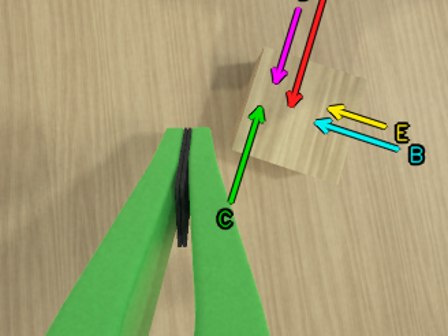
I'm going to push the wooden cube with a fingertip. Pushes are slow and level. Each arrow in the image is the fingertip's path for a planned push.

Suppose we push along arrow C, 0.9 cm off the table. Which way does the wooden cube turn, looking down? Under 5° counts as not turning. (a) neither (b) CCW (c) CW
c

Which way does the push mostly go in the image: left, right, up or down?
up

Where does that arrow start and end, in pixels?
From (231, 201) to (259, 108)
